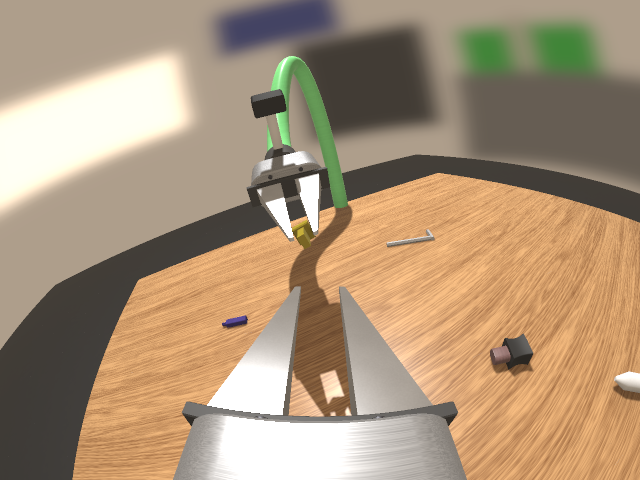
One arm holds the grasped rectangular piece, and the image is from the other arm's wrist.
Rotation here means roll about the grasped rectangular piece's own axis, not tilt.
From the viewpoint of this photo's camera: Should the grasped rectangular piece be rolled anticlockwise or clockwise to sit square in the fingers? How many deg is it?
Clockwise, 16°

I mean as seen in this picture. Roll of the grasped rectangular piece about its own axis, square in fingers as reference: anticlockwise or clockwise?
Anticlockwise
